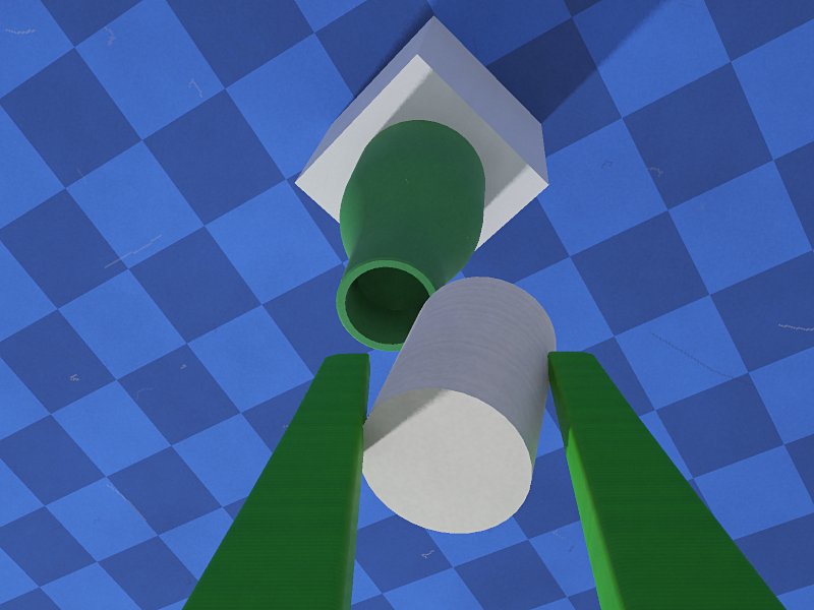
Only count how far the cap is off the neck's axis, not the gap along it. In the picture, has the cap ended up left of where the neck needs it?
No
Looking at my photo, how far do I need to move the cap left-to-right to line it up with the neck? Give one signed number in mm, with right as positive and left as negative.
-15.8 mm
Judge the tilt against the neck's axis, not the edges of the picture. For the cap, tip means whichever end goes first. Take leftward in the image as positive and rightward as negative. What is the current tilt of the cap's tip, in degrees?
-8°
